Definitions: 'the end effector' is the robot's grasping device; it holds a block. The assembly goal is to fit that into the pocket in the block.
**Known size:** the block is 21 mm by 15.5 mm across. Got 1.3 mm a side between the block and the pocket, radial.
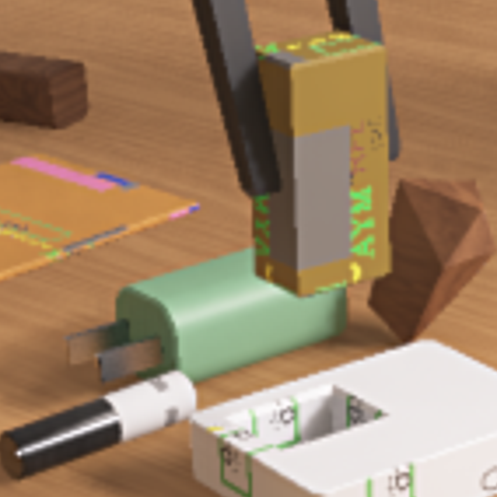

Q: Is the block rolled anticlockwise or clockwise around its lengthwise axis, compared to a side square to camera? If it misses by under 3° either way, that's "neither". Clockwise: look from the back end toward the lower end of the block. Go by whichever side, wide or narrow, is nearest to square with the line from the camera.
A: anticlockwise

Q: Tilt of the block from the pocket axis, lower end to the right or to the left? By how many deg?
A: 1° left

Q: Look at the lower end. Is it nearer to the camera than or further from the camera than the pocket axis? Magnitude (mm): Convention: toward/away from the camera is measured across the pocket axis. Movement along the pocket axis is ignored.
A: 1.5 mm nearer

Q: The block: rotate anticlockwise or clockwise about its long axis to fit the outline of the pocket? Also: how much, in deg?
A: 0°
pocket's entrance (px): x=308, y=416
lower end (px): x=322, y=277
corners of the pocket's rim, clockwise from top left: x=234, y=417, x=330, y=386, x=382, y=414, x=284, y=447
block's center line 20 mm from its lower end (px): x=319, y=177
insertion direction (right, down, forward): [0.05, 0.87, 0.49]
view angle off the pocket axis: 66°
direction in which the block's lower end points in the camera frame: [0.04, 0.87, 0.48]
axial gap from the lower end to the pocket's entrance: 29.8 mm
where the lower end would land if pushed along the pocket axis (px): x=328, y=418
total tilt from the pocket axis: 1°
